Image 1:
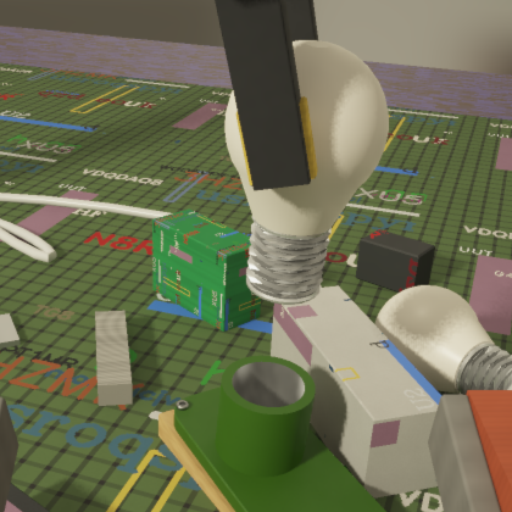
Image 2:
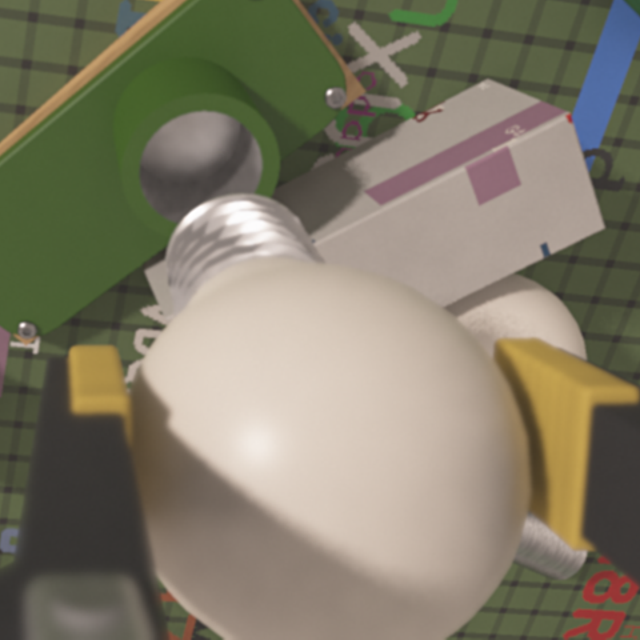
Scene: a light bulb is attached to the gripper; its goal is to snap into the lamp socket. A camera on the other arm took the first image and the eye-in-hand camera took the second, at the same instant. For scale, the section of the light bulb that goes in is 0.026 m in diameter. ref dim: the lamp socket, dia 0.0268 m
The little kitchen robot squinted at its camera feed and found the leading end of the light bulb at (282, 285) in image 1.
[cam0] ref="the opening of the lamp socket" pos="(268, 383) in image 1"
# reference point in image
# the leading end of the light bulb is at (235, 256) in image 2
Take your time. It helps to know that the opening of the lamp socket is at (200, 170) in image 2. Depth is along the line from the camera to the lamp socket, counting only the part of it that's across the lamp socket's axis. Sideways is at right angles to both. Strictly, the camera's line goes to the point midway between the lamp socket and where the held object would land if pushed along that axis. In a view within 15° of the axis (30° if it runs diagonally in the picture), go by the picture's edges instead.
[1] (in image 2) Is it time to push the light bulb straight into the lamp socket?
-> Yes. It's lined up and straight, so slide it straight in.
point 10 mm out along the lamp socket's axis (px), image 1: (271, 361)
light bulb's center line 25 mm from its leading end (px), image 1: (292, 218)
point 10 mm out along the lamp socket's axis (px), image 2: (207, 187)
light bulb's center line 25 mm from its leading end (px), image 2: (263, 329)
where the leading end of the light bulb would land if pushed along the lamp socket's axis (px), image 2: (201, 170)
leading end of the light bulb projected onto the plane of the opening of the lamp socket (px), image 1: (268, 383)
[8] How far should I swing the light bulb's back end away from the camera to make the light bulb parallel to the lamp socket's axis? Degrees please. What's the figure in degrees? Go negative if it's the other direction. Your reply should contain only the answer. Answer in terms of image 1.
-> 0
